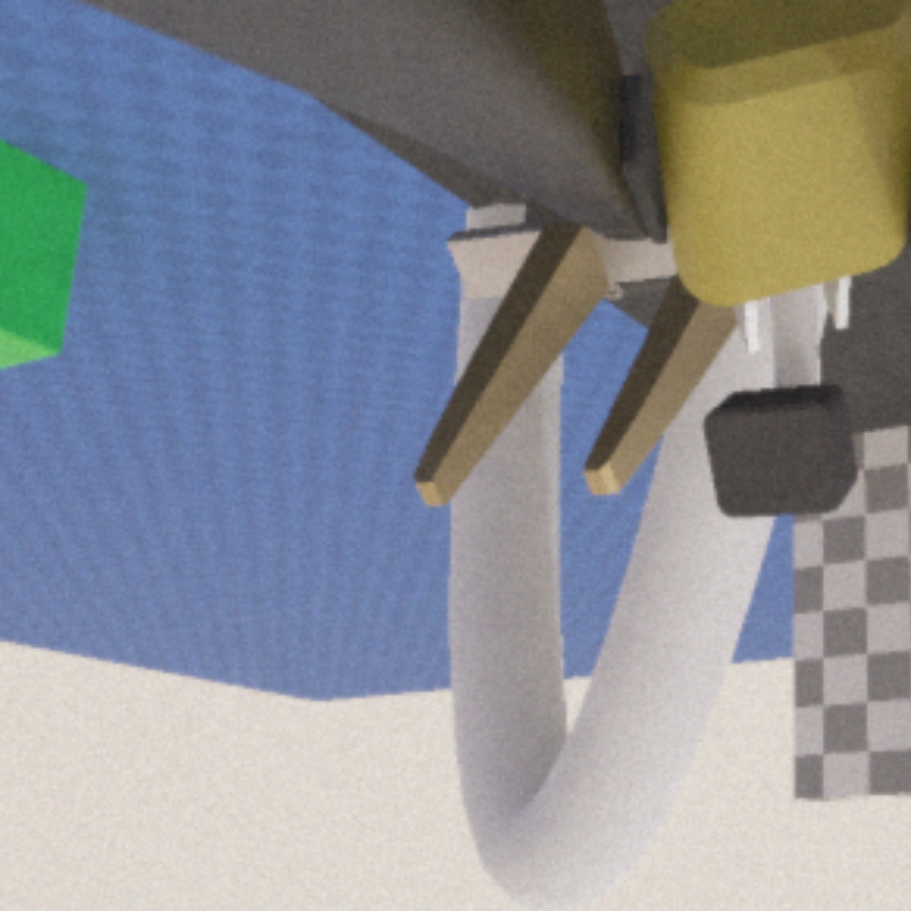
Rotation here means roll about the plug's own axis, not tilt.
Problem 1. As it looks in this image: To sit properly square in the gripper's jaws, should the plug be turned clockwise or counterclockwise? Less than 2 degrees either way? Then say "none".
Clockwise
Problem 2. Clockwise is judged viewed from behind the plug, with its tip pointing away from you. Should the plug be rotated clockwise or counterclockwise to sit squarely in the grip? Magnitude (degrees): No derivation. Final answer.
18.4 degrees clockwise
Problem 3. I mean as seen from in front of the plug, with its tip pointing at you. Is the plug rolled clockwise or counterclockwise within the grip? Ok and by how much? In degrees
18.4 degrees clockwise
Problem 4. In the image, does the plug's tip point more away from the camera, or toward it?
Away
